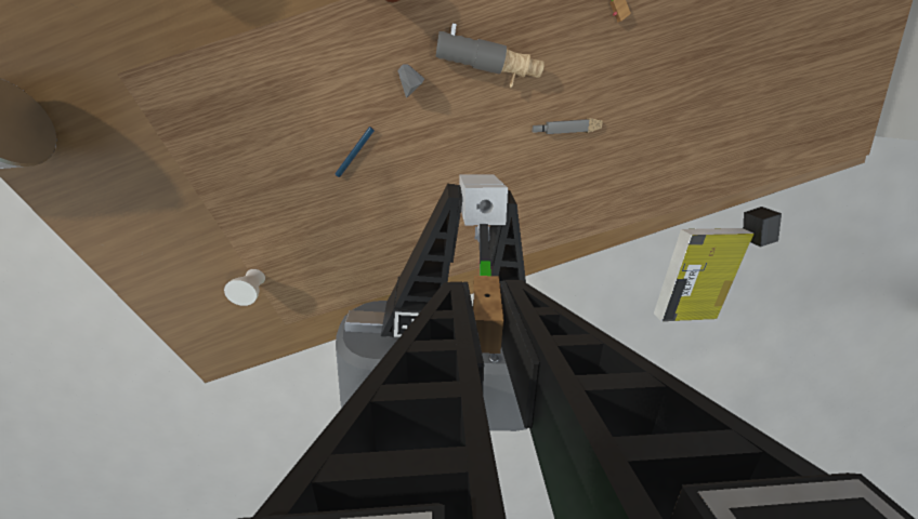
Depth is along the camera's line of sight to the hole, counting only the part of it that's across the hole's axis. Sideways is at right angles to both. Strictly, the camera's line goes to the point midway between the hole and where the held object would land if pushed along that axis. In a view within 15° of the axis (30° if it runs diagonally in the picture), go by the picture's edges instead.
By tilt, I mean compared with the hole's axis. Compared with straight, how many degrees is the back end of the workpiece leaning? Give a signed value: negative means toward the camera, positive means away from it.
+3°

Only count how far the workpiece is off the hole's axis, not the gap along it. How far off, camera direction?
6.0 mm too far from the camera.

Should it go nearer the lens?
Yes

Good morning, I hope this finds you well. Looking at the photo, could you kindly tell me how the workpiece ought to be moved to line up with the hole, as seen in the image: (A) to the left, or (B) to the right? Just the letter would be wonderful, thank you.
B

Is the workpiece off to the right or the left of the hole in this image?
The left

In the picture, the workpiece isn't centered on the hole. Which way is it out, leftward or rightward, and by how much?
Leftward, 4.3 mm

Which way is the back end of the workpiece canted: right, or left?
It's canted left.

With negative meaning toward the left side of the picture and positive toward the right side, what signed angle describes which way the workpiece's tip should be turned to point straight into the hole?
-9°

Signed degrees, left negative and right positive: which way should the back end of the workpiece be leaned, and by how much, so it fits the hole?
+9°
